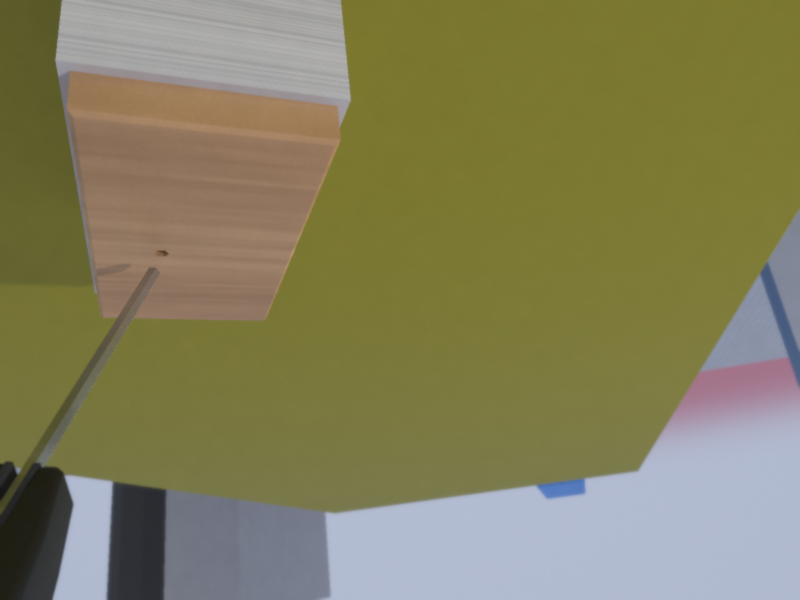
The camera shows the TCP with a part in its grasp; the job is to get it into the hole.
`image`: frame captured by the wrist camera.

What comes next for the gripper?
Swing the part's tail end 16.7° right and 30.4° away from the camera, pivoting on its leading end. Turn it 14.0° clockwise, as seen from its tail end. Shift the part 1.6 mm right and 1.8 mm towards the camera. Then guide it straight in.
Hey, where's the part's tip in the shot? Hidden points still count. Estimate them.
(153, 272)
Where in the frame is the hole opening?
(161, 253)
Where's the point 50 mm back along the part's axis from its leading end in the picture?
(64, 416)
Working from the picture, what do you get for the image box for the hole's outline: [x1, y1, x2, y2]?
[153, 250, 168, 256]
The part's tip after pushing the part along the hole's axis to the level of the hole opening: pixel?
(154, 256)
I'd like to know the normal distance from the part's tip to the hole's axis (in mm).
2.4 mm
